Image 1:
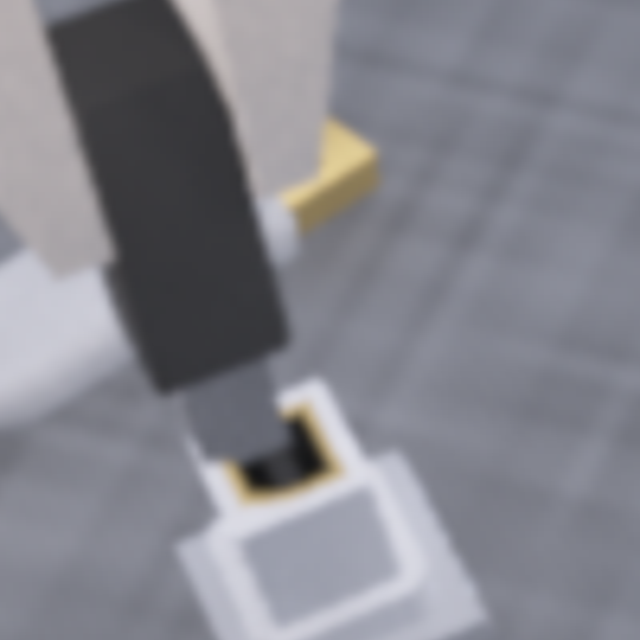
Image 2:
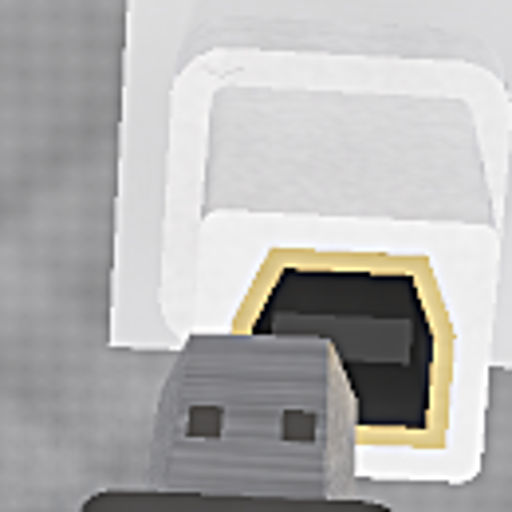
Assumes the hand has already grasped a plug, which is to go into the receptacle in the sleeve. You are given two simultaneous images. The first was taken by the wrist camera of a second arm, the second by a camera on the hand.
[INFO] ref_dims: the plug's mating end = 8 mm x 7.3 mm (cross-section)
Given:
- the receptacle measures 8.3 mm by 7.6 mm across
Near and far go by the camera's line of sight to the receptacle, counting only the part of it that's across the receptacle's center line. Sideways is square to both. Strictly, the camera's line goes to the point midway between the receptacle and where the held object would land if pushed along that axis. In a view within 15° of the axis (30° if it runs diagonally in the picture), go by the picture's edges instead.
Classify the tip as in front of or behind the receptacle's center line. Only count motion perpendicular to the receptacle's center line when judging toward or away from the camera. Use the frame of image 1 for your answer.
In front

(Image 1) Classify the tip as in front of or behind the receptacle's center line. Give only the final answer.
In front

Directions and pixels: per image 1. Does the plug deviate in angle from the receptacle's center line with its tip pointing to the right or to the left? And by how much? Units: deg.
Left, 4.1°

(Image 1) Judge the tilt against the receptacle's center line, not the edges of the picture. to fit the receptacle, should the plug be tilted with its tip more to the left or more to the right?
right

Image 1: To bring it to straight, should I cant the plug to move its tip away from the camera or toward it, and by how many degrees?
Tip toward the camera, 2.1°

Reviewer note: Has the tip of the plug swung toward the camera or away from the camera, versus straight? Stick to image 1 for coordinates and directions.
The tip has swung 2.1° away from the camera.

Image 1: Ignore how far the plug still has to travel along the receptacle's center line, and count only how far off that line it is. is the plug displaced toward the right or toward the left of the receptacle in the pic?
toward the left

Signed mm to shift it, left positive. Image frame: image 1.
-2.6 mm
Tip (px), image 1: [233, 428]
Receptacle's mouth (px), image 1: [278, 458]
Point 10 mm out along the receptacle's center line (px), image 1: [247, 381]
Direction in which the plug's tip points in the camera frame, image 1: [0.06, 0.52, 0.85]
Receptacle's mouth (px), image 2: [341, 348]
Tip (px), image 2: [258, 409]
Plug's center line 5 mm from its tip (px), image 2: [251, 494]
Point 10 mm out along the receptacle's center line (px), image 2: [348, 486]
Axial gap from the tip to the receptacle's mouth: 9.4 mm
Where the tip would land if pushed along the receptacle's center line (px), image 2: [261, 287]
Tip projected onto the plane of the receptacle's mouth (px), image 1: [263, 500]
